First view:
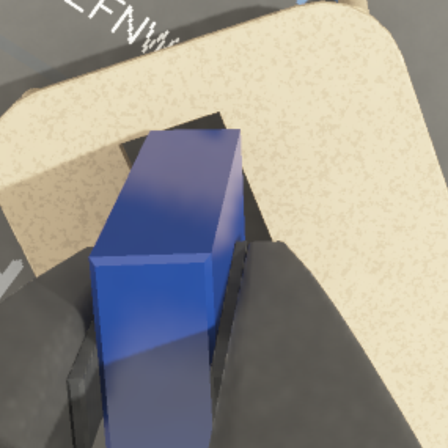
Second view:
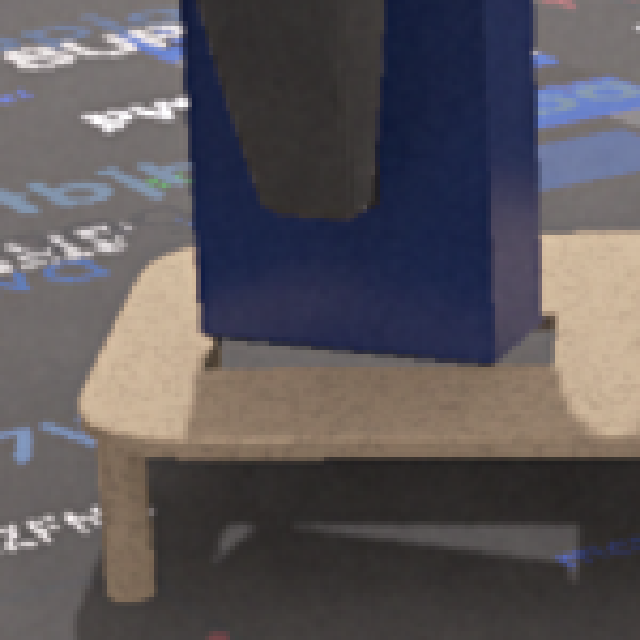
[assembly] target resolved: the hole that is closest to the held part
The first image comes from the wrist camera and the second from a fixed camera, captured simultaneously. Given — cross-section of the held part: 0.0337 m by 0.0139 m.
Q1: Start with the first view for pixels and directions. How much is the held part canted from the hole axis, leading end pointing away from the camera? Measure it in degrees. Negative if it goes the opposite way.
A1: 0.0
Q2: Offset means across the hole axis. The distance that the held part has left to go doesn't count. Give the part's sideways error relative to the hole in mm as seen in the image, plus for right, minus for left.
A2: -1.6 mm
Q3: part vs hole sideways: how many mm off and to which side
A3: 1.6 mm, left
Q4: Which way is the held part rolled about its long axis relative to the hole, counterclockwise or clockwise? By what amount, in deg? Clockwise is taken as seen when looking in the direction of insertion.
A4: 18.6° clockwise
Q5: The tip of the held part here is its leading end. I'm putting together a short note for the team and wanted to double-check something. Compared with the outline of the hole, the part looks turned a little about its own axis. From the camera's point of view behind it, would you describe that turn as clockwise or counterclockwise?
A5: Clockwise
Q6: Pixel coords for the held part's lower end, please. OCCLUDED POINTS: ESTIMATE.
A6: x=201, y=225
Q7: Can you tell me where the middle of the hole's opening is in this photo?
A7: x=211, y=226
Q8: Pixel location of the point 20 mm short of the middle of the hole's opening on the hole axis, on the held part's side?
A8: x=196, y=284
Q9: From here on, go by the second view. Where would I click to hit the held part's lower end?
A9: x=370, y=334
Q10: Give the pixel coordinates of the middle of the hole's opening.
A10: x=382, y=340
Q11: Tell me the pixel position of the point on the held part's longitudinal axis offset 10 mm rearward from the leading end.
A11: x=366, y=244
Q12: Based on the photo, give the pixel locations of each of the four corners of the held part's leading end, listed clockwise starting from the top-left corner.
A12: x=209, y=338, x=258, y=304, x=533, y=330, x=491, y=367
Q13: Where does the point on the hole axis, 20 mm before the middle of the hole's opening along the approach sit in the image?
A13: x=375, y=160
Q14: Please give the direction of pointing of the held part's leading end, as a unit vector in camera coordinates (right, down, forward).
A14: [0.07, 0.96, 0.28]
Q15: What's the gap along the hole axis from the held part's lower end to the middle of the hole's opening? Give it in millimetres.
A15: 1.1 mm
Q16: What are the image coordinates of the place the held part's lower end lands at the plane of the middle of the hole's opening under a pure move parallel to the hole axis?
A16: x=370, y=344
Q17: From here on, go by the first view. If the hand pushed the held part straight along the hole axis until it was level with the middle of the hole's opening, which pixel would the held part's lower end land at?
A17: x=202, y=222
